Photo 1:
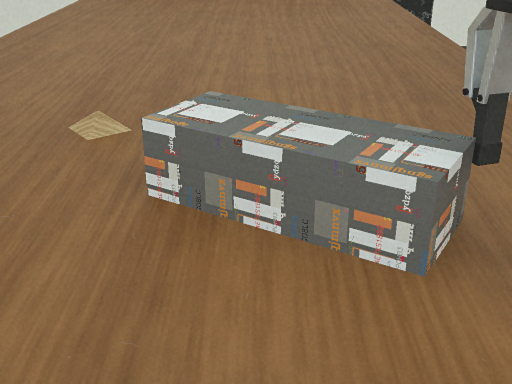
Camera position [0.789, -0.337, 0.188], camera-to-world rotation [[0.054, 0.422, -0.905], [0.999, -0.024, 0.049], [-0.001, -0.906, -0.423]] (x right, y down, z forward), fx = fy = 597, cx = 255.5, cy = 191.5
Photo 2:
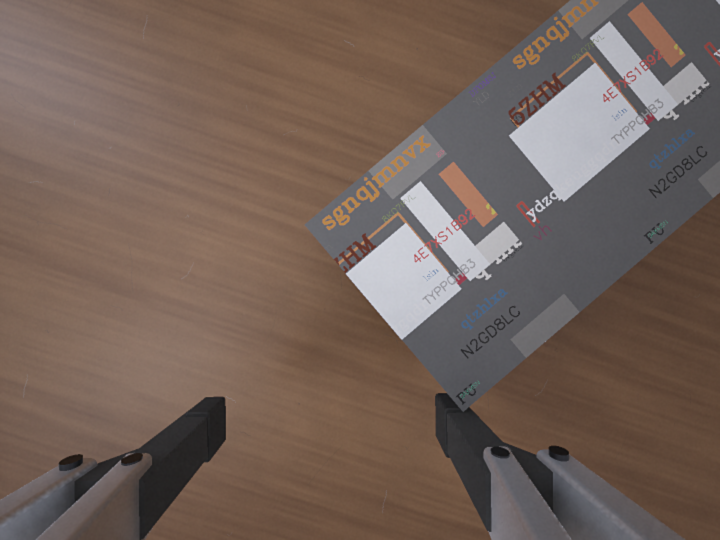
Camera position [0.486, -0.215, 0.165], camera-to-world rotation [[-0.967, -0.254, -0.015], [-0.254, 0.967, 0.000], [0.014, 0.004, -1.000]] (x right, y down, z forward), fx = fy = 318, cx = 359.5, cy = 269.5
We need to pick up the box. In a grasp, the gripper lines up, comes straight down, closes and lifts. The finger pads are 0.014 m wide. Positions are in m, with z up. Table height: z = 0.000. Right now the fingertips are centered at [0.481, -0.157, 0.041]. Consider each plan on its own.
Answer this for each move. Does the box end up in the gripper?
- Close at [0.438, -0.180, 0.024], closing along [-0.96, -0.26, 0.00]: No.
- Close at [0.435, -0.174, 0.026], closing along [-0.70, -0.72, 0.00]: No.
